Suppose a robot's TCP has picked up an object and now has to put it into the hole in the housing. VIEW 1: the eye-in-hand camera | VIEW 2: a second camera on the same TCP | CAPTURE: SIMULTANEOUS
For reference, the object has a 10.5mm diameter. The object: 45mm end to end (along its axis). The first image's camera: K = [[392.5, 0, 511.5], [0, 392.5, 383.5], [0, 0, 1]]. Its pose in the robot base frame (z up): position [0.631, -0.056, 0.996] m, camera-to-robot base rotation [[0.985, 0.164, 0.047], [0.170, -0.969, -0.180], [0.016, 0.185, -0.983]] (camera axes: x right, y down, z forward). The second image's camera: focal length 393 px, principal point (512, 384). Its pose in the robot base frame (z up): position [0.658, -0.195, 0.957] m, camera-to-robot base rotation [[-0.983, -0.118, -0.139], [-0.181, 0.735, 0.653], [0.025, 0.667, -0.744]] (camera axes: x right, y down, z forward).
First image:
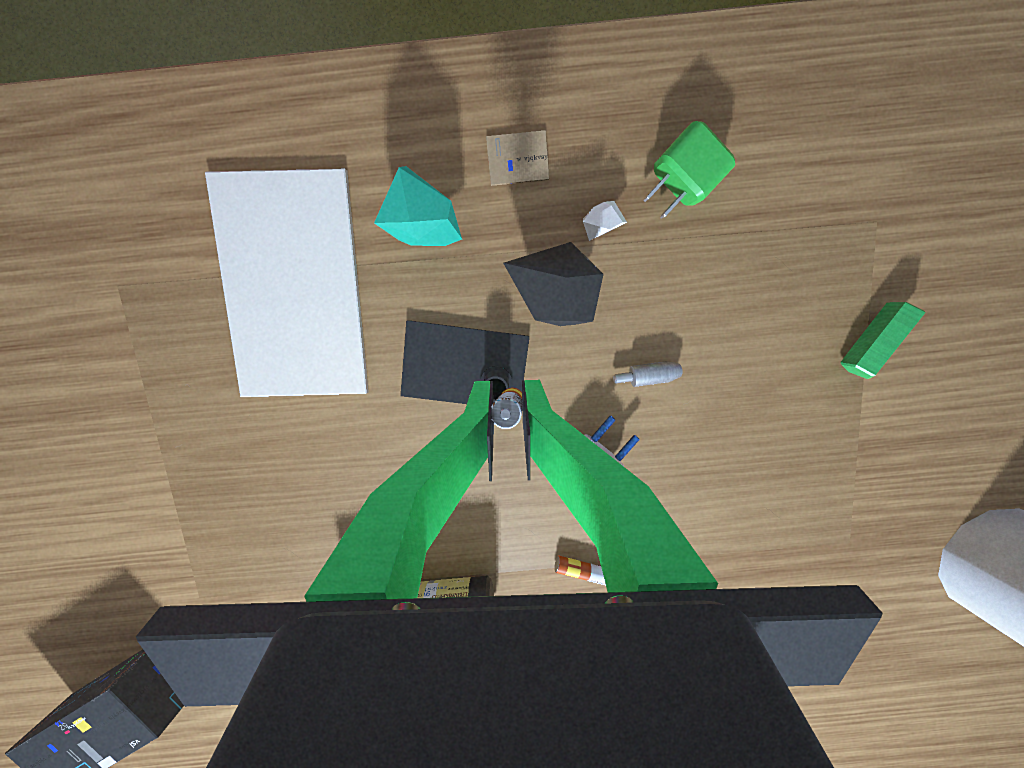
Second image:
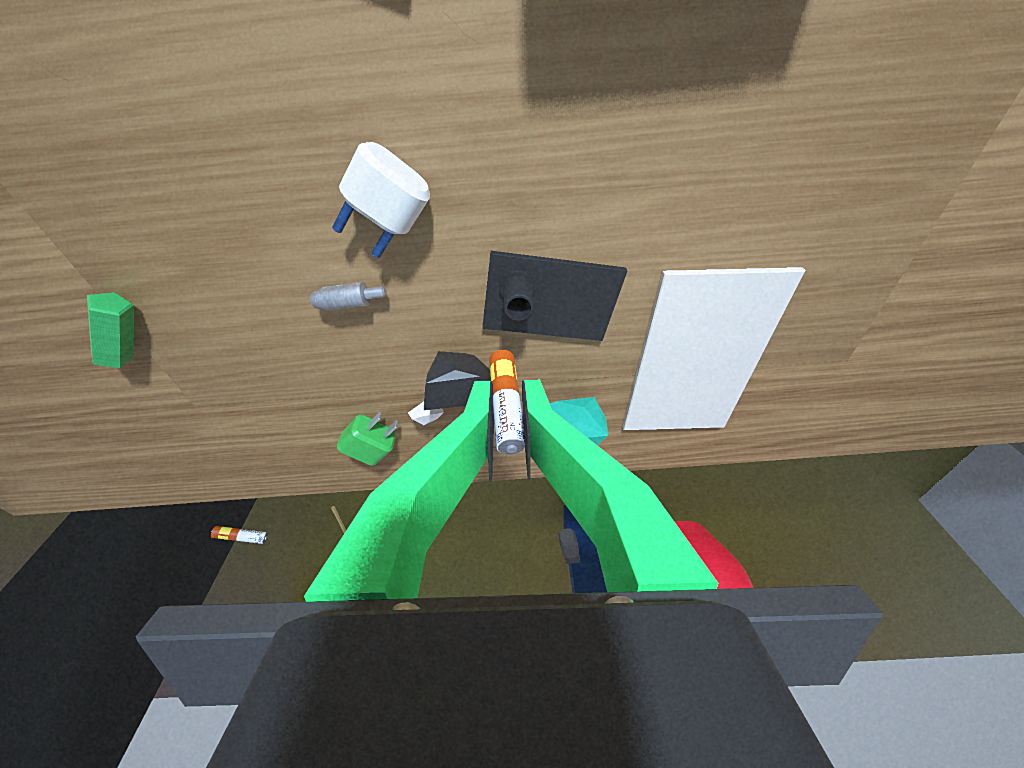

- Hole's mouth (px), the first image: (495, 389)
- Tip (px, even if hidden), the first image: (512, 399)
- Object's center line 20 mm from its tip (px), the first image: (509, 404)
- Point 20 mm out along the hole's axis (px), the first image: (494, 397)
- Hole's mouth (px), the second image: (519, 308)
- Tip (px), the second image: (501, 358)
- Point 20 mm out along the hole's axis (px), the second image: (520, 331)
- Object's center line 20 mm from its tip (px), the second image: (505, 394)
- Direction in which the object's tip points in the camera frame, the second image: [-0.09, -0.75, 0.66]
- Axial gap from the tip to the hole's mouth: 0.036 m
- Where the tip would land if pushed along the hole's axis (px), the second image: (501, 312)
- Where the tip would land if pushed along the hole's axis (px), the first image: (511, 384)
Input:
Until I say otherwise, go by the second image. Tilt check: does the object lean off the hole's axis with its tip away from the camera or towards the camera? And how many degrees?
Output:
7° towards
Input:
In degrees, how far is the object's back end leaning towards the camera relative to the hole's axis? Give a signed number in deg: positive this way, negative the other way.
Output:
-7
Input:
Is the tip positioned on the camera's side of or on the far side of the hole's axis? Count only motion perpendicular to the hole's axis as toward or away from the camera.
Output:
Far side
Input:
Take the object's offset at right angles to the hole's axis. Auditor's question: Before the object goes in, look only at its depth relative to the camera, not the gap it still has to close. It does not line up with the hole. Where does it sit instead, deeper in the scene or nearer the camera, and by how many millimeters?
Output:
Deeper in the scene, 2 mm
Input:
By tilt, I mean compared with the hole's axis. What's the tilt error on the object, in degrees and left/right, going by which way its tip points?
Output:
4° left
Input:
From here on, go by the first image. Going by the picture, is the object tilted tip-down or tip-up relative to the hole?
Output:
tip-down
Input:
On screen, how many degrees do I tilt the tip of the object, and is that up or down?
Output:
7°, up
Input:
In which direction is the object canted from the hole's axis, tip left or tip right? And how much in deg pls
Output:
4° right
